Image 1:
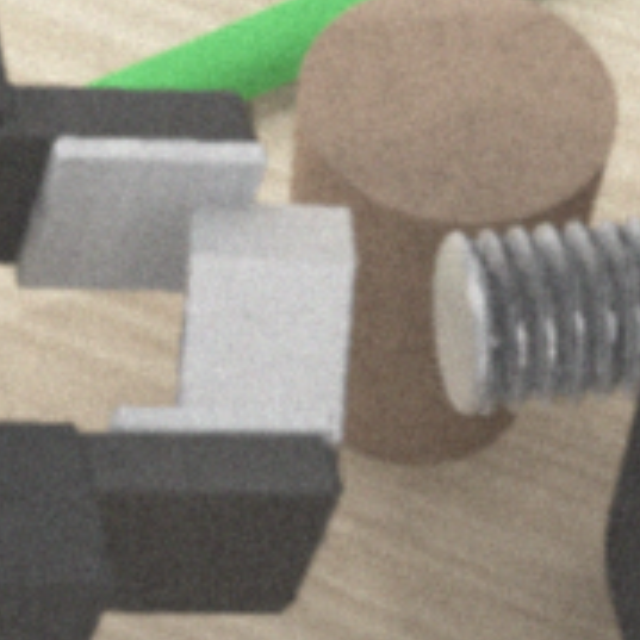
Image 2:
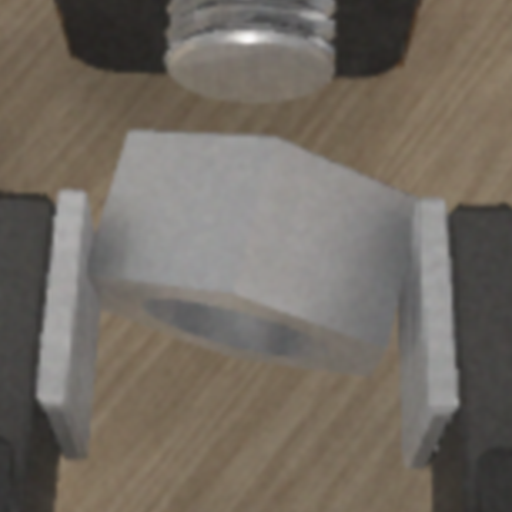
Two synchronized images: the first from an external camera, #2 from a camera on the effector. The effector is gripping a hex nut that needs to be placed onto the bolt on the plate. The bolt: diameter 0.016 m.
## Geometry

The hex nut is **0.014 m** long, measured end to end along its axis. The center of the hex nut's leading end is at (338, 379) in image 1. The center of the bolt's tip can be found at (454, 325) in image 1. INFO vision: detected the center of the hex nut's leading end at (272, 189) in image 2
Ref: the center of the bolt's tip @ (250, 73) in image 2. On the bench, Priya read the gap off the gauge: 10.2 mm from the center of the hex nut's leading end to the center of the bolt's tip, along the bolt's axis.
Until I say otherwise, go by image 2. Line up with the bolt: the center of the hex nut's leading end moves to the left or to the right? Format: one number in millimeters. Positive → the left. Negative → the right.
2.3
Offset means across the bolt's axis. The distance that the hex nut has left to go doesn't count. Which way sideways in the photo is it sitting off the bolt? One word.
right
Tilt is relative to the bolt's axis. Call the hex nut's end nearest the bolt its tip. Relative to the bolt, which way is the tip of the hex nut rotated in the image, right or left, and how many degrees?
Right, 13 degrees
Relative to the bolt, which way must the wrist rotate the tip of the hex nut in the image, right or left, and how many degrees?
Left, 13 degrees
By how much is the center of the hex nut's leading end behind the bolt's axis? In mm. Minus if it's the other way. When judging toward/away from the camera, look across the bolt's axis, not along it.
2.9
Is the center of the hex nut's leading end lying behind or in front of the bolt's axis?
behind
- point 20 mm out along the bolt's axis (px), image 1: (224, 348)
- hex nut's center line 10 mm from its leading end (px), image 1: (222, 371)
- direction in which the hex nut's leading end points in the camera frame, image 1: [1.00, 0.08, -0.04]
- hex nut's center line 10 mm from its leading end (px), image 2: (244, 292)
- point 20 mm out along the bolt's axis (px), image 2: (244, 284)
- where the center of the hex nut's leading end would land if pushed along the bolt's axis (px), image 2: (274, 86)
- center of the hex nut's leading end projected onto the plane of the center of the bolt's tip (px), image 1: (455, 368)
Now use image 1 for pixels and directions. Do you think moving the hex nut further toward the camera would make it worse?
No
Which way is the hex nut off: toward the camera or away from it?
Away from the camera, 0.8 mm.
